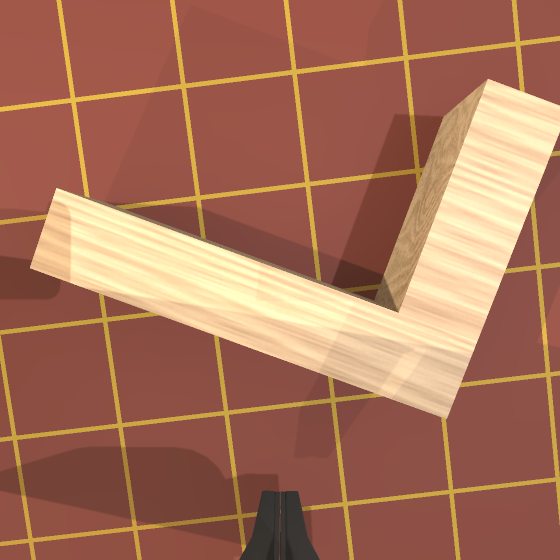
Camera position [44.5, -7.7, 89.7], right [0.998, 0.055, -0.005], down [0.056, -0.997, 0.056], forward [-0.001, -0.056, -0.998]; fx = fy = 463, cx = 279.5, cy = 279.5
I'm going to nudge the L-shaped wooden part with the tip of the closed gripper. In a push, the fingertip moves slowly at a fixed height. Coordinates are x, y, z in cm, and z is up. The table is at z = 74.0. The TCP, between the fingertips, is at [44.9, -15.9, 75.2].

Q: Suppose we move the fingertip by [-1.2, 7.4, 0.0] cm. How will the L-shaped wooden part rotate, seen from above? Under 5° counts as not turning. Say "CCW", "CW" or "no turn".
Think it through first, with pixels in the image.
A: The push goes from [280, 510] to [254, 278].
In the image, it goes mostly up.
The center of mass is at [327, 270].
The push's line passes left of the center of mass.
Pushing up, left of the center of mass, turns it clockwise.
Answer: CW

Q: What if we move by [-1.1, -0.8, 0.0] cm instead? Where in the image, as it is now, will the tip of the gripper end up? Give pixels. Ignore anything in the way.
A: [245, 532]
